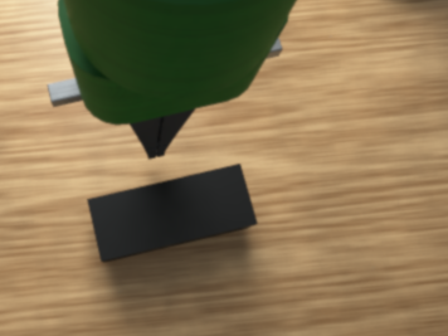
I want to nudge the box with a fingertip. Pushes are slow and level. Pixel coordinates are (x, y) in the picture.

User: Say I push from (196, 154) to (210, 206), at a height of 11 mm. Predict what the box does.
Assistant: It slides, and turns clockwise by about 25° (seen from above).

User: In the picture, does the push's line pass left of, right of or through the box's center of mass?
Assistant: Right of it

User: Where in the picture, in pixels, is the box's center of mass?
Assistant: (170, 214)

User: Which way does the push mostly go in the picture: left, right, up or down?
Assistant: down
